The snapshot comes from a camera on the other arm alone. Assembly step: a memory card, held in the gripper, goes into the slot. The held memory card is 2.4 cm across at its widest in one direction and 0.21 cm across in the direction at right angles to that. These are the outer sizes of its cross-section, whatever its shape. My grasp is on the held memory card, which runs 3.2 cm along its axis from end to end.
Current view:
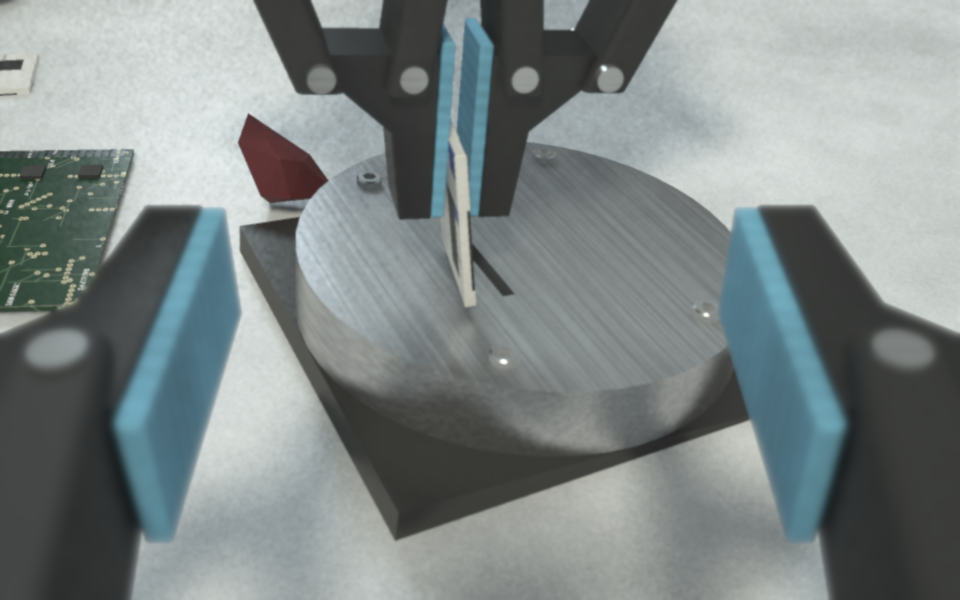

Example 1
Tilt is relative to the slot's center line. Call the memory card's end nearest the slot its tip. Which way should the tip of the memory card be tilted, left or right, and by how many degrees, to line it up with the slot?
Left, 9 degrees
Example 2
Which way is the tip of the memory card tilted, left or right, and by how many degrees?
Right, 9 degrees
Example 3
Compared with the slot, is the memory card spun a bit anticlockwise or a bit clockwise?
clockwise
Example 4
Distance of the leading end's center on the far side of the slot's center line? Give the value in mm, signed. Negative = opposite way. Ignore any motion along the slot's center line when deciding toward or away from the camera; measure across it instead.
-7
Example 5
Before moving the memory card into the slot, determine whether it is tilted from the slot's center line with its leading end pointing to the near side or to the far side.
far side
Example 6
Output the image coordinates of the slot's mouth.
(481, 262)
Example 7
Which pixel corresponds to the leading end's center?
(458, 271)
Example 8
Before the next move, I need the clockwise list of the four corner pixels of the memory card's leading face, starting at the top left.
(442, 239), (452, 238), (476, 306), (465, 307)
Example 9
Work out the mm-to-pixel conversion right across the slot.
5.0
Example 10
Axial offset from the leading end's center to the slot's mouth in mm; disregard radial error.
2 mm
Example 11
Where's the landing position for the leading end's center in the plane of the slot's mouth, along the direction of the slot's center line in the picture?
(457, 279)
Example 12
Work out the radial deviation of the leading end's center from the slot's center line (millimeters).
8 mm
